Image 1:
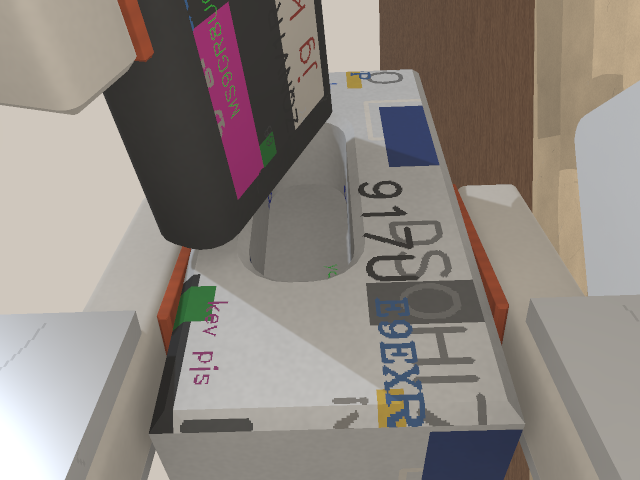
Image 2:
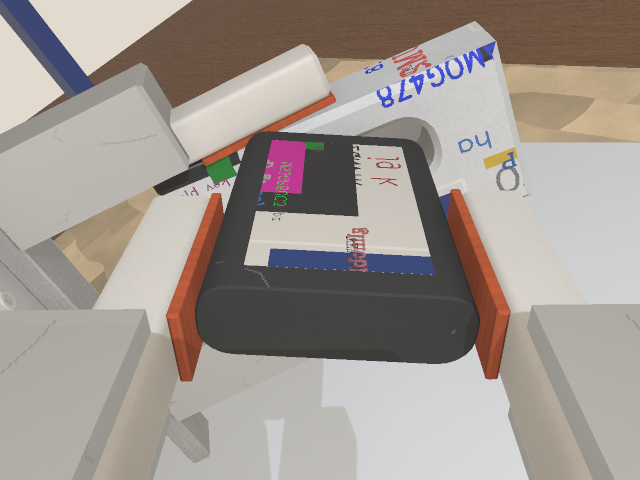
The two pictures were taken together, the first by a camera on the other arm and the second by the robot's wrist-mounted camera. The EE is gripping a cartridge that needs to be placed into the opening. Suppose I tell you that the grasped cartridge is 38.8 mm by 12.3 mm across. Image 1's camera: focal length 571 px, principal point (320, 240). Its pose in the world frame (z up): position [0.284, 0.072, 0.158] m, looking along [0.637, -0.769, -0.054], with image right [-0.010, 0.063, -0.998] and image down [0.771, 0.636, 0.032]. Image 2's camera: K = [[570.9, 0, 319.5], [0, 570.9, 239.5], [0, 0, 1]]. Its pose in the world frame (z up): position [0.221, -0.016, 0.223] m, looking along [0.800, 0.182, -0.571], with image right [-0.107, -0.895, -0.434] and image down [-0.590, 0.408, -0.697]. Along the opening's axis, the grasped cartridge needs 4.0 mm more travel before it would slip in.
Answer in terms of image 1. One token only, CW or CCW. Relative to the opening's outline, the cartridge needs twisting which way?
CCW
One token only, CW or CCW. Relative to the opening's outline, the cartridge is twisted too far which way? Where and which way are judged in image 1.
CW
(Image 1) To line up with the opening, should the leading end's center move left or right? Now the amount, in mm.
7 mm right
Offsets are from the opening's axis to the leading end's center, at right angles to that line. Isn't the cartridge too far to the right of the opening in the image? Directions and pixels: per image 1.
No
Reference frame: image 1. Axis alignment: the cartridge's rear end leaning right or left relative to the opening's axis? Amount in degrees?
4 degrees left
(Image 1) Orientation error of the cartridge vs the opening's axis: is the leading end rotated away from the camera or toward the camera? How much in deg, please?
2 degrees away
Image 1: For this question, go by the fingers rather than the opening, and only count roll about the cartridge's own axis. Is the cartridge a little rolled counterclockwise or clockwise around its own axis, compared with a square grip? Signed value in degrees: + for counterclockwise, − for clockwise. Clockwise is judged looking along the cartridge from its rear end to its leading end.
-5
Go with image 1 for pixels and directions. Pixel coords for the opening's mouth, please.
(302, 180)
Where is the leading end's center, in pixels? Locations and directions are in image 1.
(254, 162)
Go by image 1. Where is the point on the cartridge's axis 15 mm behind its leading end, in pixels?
(234, 73)
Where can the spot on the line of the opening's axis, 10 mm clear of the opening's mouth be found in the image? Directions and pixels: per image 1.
(298, 125)
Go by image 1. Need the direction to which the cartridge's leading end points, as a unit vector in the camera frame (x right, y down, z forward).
[0.10, 0.71, 0.70]
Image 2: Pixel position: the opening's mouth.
(346, 177)
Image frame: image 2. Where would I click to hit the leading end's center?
(334, 160)
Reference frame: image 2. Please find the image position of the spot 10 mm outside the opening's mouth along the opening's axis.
(351, 199)
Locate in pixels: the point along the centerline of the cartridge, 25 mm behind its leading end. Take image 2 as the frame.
(335, 218)
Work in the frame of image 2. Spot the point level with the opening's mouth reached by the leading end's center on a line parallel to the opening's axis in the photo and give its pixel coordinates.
(333, 152)
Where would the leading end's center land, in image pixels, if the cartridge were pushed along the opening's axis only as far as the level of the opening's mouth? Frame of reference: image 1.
(257, 183)
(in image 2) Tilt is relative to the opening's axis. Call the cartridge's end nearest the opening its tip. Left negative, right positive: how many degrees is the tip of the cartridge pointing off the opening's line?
3°
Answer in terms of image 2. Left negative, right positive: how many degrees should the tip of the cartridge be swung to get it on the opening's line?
-3°
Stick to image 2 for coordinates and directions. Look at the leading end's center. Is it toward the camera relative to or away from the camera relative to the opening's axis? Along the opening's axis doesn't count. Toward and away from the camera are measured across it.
Toward
